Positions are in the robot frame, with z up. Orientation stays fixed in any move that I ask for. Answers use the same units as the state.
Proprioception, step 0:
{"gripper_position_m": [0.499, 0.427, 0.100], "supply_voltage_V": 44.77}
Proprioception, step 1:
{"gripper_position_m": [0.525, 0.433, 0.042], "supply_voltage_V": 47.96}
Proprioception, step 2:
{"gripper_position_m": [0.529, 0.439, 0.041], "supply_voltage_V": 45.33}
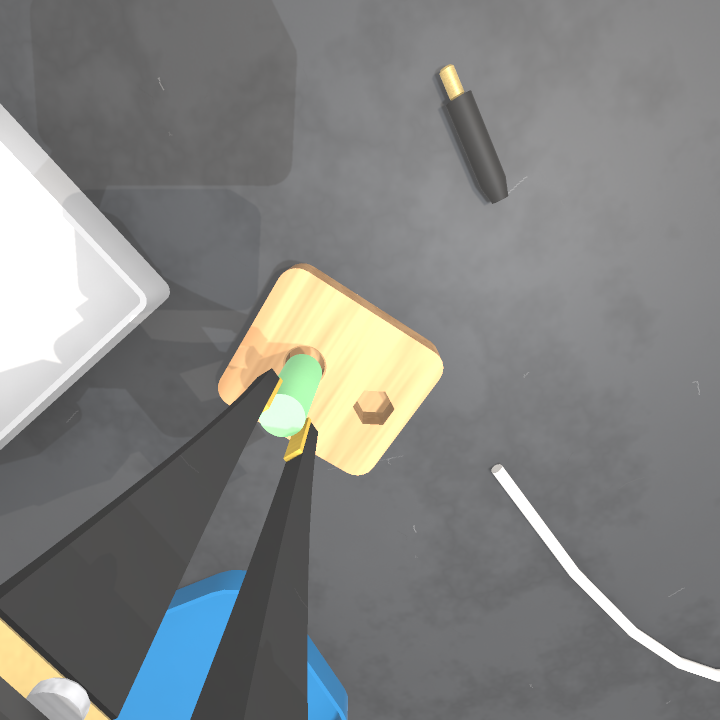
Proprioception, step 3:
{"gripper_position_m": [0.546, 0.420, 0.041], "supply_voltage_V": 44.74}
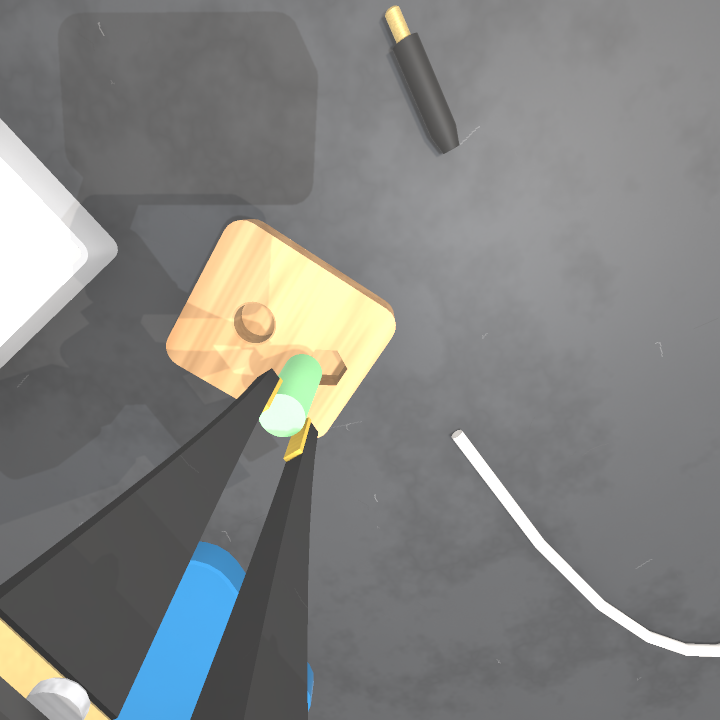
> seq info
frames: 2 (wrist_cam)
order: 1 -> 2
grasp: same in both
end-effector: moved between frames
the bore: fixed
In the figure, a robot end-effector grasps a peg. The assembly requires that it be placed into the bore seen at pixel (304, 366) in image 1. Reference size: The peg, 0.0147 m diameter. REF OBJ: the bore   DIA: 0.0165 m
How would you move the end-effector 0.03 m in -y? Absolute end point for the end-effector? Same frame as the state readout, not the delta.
[0.546, 0.390, 0.041]
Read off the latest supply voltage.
44.74 V
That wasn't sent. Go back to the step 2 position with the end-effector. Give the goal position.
[0.529, 0.439, 0.041]
